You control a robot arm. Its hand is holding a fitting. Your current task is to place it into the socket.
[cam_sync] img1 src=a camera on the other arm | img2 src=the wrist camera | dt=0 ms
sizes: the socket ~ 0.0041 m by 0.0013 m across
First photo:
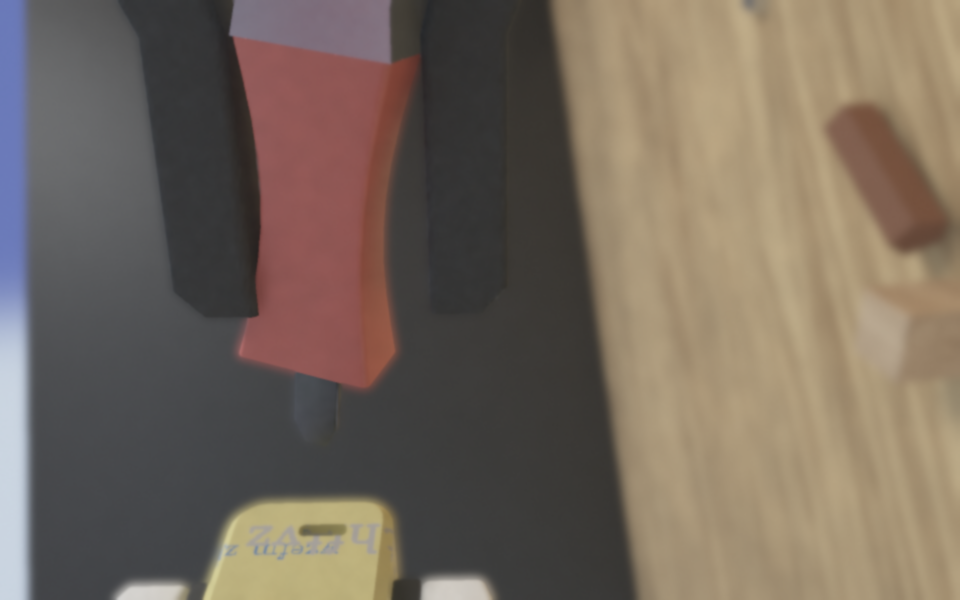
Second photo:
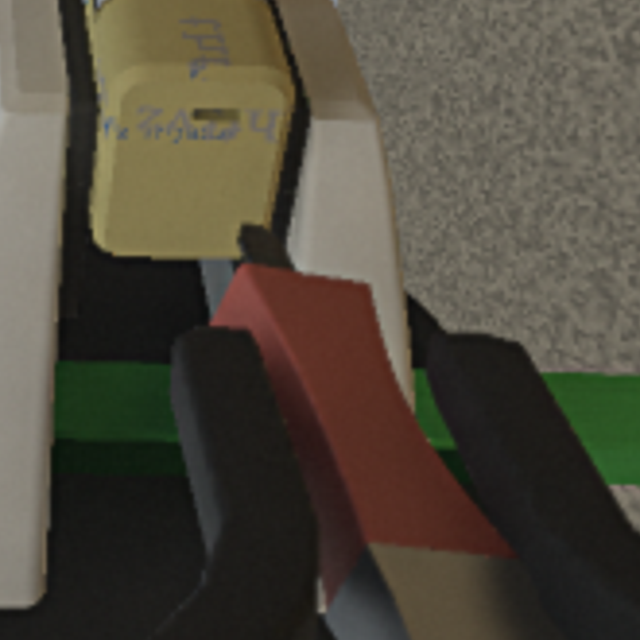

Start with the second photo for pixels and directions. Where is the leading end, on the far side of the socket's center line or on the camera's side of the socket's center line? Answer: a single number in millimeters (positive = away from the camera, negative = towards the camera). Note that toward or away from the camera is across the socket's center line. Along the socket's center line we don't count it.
1.2

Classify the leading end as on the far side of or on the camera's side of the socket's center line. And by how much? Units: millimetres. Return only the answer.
1.2 mm to the far side

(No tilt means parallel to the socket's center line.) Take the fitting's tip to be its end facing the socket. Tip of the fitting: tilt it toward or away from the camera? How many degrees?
Toward, 2.1°

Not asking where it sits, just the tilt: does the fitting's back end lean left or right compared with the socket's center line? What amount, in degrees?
8.7 degrees right

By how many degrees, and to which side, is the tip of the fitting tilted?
8.7° to the left

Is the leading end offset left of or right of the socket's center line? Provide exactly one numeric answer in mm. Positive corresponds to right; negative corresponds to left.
0.5

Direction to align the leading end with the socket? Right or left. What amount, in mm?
0.5 mm left

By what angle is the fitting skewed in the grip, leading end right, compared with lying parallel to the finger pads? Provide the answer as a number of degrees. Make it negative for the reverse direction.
-7.7

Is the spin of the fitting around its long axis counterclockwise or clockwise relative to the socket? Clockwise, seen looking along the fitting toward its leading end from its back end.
clockwise

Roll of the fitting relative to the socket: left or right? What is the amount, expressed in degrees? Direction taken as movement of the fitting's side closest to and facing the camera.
15.9 degrees right

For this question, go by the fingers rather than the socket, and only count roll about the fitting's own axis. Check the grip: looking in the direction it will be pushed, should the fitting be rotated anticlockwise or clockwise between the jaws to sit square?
It should be rotated anticlockwise between the jaws.

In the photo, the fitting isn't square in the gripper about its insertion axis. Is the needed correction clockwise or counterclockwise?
Counterclockwise
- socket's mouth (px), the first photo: (322, 530)
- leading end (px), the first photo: (315, 443)
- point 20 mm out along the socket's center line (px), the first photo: (291, 335)
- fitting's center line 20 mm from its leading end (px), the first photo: (325, 198)
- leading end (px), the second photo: (251, 225)
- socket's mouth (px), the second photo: (218, 115)
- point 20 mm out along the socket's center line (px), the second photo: (265, 316)
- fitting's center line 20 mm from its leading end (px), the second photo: (356, 446)
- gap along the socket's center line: 10.7 mm
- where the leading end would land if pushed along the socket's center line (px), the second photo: (227, 125)
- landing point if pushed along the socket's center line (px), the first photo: (331, 539)

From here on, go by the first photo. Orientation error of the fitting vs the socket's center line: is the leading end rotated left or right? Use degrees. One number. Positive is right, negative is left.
-8.6

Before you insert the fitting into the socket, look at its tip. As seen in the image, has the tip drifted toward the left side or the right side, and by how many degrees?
The left side, 8.6 degrees

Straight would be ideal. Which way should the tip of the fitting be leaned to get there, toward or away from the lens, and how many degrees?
Away from the lens, 2.3°

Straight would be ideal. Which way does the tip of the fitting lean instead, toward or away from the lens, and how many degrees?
Toward the lens, 2.3°
